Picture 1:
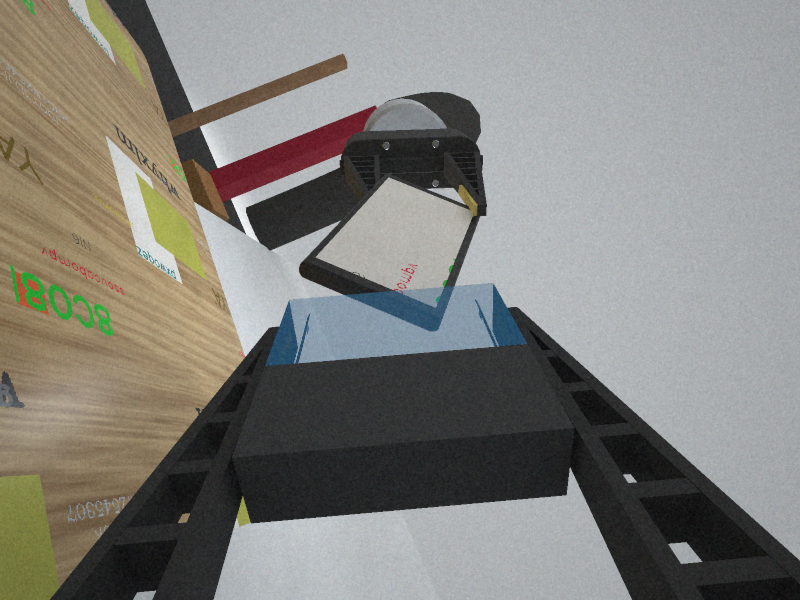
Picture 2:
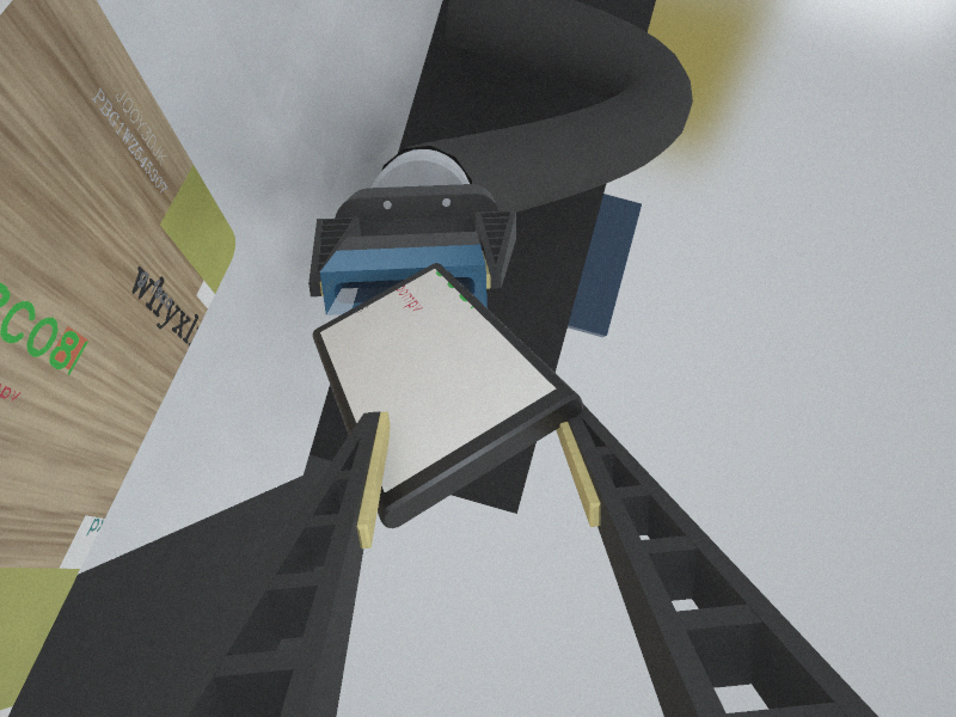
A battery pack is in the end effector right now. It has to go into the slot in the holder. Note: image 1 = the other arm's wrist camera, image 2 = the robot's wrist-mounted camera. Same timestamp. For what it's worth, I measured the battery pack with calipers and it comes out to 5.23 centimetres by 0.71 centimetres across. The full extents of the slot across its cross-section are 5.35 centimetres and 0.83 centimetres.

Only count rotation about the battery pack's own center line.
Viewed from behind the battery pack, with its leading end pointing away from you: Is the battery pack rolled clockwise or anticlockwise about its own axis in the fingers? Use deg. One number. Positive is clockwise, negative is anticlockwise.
-18

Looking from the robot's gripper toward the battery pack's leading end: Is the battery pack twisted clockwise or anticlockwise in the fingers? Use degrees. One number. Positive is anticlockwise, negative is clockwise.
18

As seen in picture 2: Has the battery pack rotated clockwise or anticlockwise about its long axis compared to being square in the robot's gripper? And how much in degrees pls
anticlockwise, 18°
